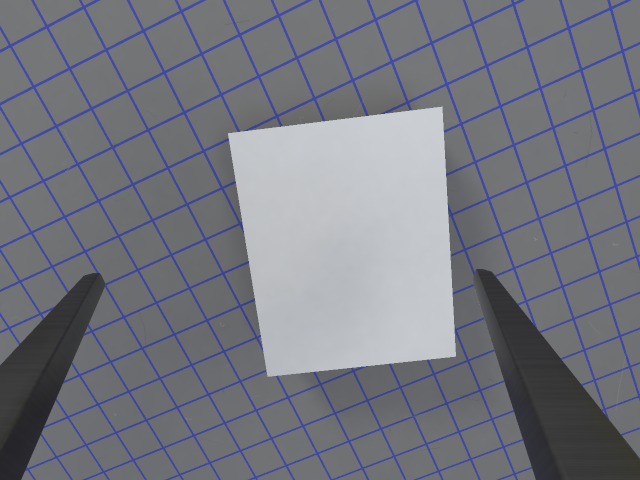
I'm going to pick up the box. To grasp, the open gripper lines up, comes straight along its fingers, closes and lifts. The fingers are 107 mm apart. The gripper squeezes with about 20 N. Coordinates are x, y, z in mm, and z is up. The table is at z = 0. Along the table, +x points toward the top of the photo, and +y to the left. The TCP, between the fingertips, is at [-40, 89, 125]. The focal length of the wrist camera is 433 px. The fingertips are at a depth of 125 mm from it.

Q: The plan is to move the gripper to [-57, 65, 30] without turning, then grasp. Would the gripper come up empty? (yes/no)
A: no
